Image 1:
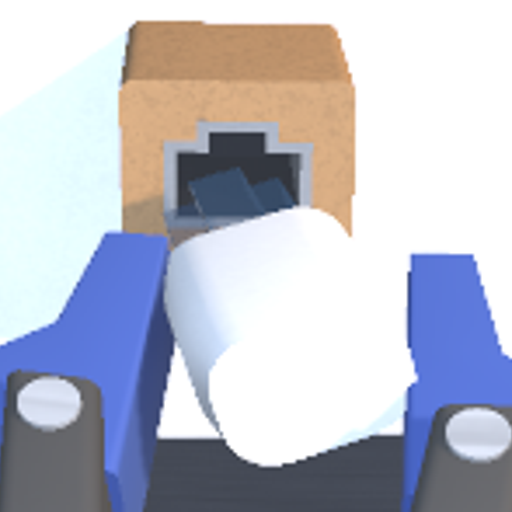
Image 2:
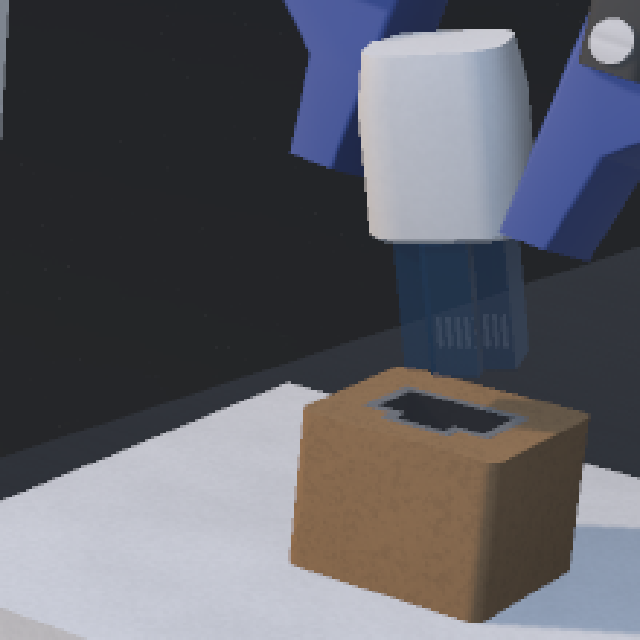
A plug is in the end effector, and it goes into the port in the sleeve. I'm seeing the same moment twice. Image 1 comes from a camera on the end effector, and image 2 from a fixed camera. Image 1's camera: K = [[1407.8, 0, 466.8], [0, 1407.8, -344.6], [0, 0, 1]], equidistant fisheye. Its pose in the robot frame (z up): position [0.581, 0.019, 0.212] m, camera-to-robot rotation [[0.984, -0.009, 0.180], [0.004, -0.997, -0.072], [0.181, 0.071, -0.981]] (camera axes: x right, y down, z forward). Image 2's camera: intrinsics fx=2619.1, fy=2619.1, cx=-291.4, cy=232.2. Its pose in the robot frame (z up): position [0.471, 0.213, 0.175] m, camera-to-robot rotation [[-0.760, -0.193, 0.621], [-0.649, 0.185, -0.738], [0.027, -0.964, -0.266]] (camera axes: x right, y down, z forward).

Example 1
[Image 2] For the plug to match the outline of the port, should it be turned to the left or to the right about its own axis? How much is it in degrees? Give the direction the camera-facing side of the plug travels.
Left, 15 deg
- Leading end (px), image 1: (228, 224)
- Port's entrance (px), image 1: (238, 185)
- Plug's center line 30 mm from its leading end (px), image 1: (298, 358)
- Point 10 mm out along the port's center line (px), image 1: (241, 231)
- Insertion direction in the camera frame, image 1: [-0.18, -0.07, 0.98]
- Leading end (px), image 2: (467, 361)
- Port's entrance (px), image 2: (446, 412)
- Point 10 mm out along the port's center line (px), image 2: (455, 323)
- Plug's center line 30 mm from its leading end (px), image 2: (441, 89)
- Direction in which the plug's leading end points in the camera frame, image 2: [0.16, 0.96, 0.24]
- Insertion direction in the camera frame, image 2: [-0.03, 0.96, 0.27]
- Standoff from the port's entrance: 6 mm
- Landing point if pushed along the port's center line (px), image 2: (461, 411)
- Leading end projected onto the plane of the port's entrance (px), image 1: (227, 199)

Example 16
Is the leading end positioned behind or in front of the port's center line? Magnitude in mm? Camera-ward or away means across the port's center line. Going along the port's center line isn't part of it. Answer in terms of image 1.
Behind, 1 mm

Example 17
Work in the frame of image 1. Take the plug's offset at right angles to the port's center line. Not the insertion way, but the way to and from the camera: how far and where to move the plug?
1 mm closer to the camera
